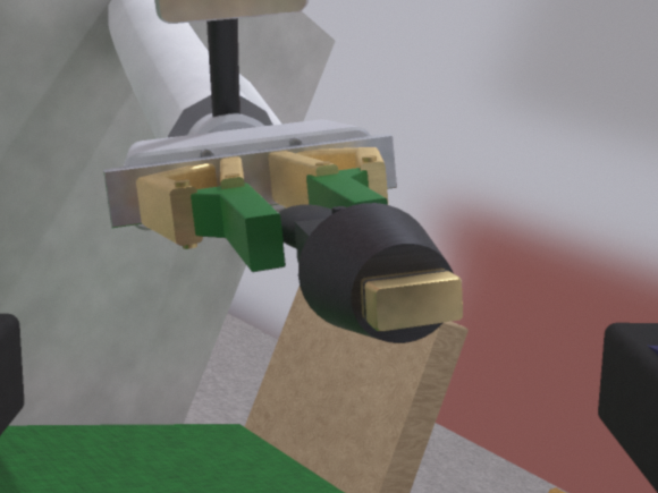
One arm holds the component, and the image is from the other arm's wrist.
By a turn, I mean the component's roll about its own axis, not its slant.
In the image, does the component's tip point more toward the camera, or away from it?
Toward
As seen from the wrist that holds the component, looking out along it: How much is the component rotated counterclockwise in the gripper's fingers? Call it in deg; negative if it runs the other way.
2.6
